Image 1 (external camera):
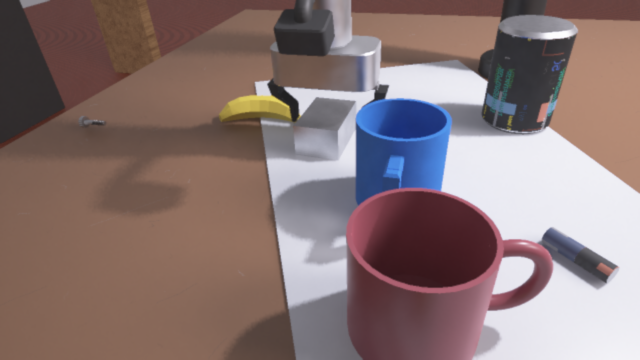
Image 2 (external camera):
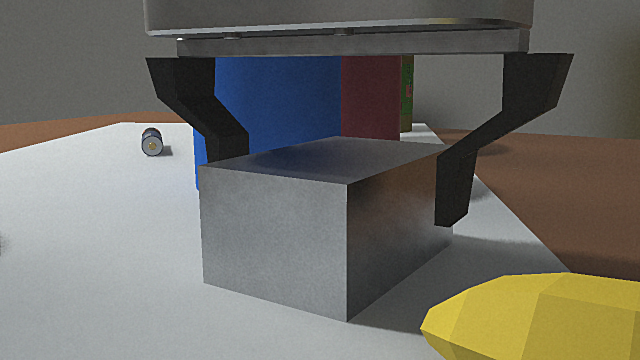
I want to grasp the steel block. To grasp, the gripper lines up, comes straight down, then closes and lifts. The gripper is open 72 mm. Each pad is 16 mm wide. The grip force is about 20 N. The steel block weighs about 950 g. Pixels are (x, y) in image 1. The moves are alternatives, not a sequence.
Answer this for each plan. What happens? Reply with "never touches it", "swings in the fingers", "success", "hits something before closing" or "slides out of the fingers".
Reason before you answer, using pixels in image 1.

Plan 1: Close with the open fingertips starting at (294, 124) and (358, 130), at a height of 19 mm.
Way in: clear.
The fingers overlap it by 16 mm from their tips.
Width at the pads: 48 mm
Once gripped, the pads press on it head-on.
Weight: about 950 g
Center of mass: (326, 127), 4 mm horizontally from the middle of where it's gripped
The pads can hold that.
Answer: success

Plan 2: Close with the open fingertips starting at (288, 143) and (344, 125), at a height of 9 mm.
Way in: a finger hits the steel block at (348, 108).
Answer: hits something before closing

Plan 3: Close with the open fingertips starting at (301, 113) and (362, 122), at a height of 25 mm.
Way in: clear.
The fingers overlap it by 10 mm from their tips.
Width at the pads: 48 mm
Once gripped, the pads press on it head-on.
Weight: about 950 g
Center of mass: (326, 127), 8 mm horizontally from the middle of where it's gripped
The pads can hold that.
Answer: success
